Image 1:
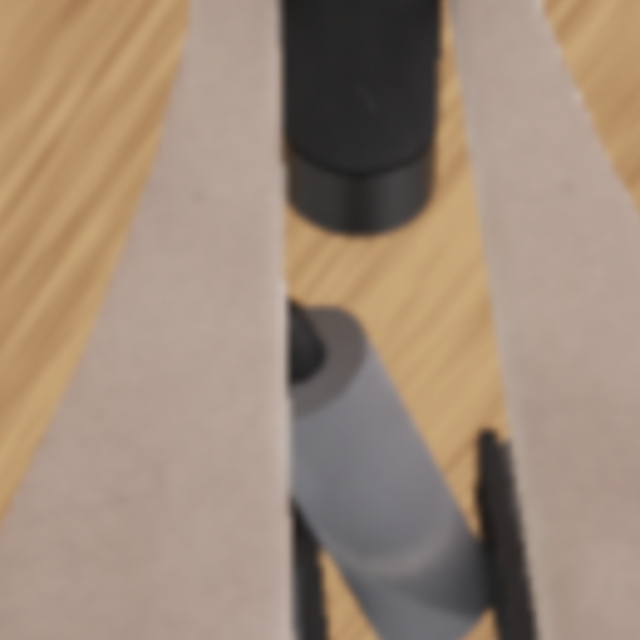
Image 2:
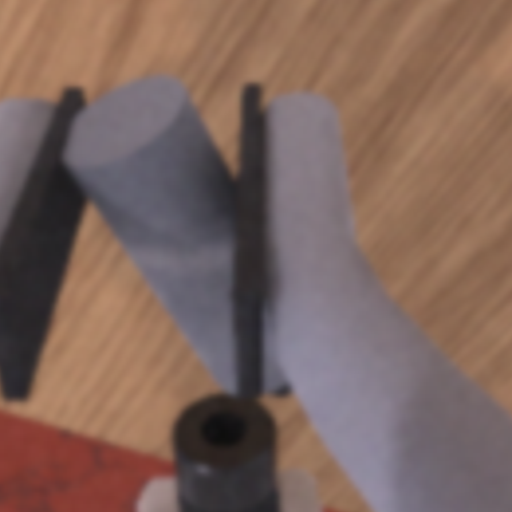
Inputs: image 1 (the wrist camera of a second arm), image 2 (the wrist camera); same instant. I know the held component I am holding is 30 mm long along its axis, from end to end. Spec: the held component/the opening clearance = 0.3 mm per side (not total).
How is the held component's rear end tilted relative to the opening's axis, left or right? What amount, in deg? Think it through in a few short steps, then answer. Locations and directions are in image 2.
Tip at [285, 383]
30 mm back along its center line: [123, 122]
If it were straight, that would be at [281, 74]
The difference has a component of 159.5 px left
At about 14.47 px/mm, that's 159.5 / 14.47 = 11.0 mm
Its rear end leans asin(11.0 / 30) = 22° that way, so its tip points right
Answer: left, 22°
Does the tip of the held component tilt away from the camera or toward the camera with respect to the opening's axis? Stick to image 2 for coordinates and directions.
away
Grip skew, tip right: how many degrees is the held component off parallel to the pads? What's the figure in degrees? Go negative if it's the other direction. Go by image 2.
21
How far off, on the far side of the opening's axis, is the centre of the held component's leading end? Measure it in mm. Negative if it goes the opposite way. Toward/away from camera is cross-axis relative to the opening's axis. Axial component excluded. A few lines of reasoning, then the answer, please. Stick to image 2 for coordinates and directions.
Image 2: tip at [285, 383], opening at [223, 428]
Image 1: tip at [271, 311], opening at [358, 182]
Let g be the gap along the axis, d the offset away from image 2's camera, and s the offset to the right in image 2
s ≈ 5.8 mm
In image 2 it looks 3.4 mm out along the axis: 0.67 g + 0.74 d - 0.04 s = 3.4
In image 1 it looks 8.4 mm out along the axis: 0.68 g - 0.73 d + 0.05 s = 8.4
Solving: g = 8.7 mm, d = -3.0 mm
Answer: -3.0
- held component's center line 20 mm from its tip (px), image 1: [379, 503]
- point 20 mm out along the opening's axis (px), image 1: [355, 384]
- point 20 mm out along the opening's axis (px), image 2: [213, 264]
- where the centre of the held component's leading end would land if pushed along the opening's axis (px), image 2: [286, 450]
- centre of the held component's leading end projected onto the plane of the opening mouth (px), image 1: [270, 219]
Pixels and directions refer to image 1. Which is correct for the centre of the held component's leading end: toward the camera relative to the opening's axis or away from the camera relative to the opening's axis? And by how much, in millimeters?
toward, 3.2 mm
